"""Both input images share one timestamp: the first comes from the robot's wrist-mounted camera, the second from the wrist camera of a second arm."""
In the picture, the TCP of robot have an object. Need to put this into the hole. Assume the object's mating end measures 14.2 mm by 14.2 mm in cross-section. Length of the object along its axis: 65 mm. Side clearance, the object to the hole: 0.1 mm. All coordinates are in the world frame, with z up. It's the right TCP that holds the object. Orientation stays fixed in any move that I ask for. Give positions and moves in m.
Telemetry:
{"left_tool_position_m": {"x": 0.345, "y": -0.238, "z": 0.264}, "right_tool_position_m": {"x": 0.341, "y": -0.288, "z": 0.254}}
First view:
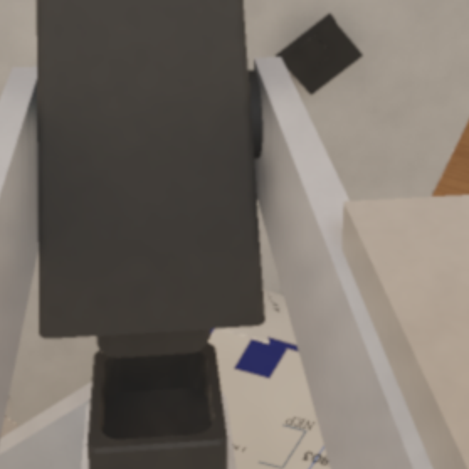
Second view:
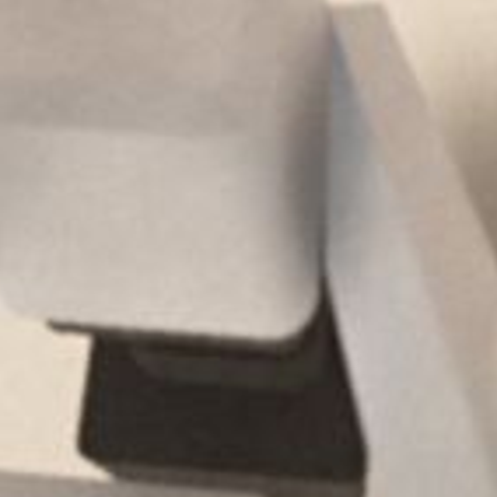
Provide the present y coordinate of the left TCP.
-0.238
